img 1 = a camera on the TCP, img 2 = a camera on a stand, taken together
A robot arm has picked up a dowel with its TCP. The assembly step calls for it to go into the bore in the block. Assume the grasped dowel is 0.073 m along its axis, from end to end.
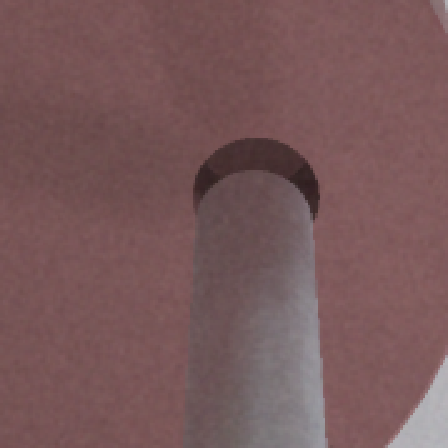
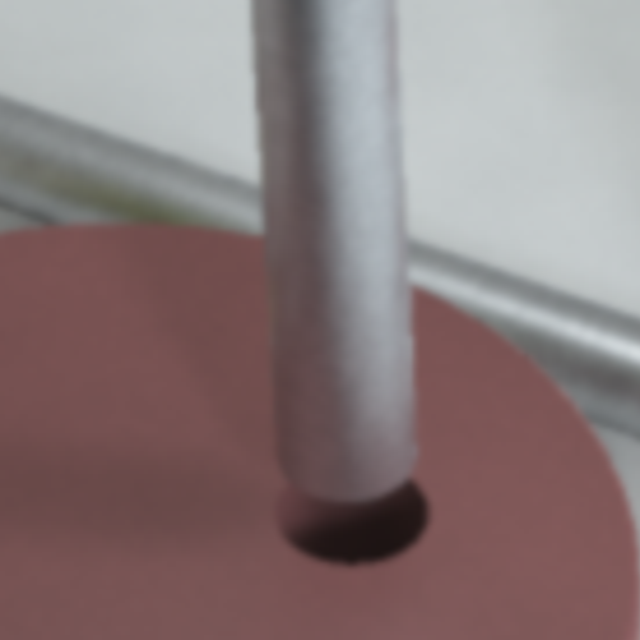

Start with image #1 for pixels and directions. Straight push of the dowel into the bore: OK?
Yes. It's lined up and straight, so slide it straight in.
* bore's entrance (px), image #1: (256, 197)
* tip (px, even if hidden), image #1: (253, 221)
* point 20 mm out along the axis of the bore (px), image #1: (257, 298)
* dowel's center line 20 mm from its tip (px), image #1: (254, 326)
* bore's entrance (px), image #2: (351, 512)
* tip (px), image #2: (346, 462)
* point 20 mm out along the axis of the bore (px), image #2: (340, 281)
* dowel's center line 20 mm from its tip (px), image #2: (334, 227)
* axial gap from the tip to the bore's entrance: 4.6 mm
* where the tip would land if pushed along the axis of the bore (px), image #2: (349, 515)
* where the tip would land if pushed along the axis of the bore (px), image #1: (253, 200)
